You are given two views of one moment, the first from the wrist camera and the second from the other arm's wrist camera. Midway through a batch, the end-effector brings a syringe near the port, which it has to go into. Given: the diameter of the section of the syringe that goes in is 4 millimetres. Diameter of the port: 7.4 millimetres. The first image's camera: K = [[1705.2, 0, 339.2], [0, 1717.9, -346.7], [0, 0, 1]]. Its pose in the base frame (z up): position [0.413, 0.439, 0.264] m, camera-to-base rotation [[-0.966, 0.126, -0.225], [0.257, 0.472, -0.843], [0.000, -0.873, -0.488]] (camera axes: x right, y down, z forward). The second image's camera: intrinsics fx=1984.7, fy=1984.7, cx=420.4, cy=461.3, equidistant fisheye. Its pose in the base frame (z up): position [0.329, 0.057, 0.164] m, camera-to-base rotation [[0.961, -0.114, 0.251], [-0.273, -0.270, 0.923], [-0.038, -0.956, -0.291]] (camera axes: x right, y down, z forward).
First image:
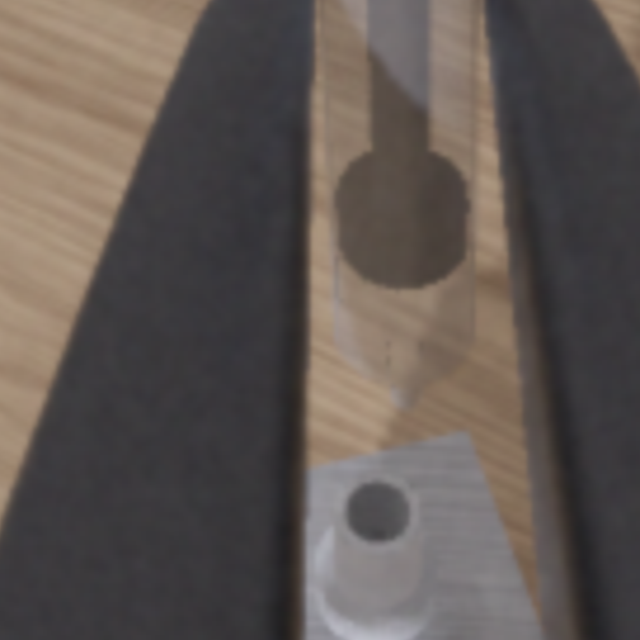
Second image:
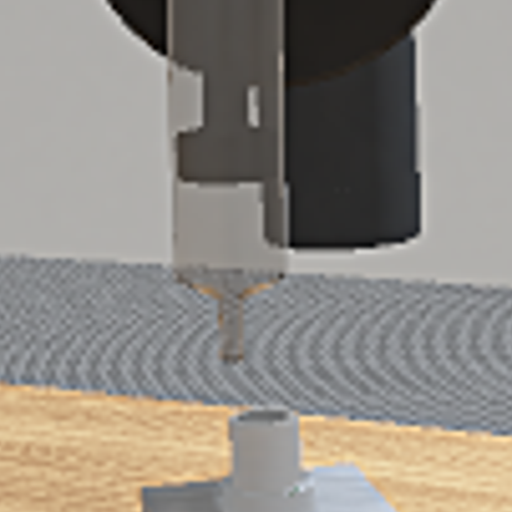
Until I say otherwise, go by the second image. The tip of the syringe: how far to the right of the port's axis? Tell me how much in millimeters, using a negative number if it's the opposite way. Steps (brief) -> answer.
Leading end at [233, 359], port at [263, 416]
Gap along the axis ≈ 10.2 mm
Pushed straight in, it lands at [238, 430]
Its miss has a component of 26.2 px to the left
Scale that way ≈ 7.1 px/mm
Offset = 26.2 / 7.1 = 3.7 mm
Answer: -3.7
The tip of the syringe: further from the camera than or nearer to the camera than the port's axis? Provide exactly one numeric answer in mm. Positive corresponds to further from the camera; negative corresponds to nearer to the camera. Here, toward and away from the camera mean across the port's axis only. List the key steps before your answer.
The second image: leading end at [233, 359], port at [263, 416]
The first image: leading end at [405, 398], port at [377, 512]
Let g be the gap along the axis, d the offset away from the second image's camera, and s the offset to the right in the second image
s ≈ -3.7 mm
In the second image it looks 8.1 mm out along the axis: 0.96 g + 0.27 d = 8.1
In the first image it looks 11.3 mm out along the axis: 0.56 g - 0.82 d - 0.1 s = 11.3
Solving: g = 10.2 mm, d = -6.3 mm
Answer: -6.3
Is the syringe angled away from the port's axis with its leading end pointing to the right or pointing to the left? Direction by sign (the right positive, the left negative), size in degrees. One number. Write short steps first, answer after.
Leading end at [233, 359]
30 mm back along its center line: [227, 142]
If it were straight, that would be at [220, 143]
The difference has a component of 6.9 px to the right
At about 7.43 px/mm, that's 6.9 / 7.43 = 0.9 mm
Its rear end leans asin(0.9 / 30) = 2° that way, so its leading end points to the left
Answer: -2
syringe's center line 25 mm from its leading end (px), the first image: [402, 239]
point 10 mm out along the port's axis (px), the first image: [378, 453]
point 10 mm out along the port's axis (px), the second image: [259, 348]
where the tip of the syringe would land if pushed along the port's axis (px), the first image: [404, 457]
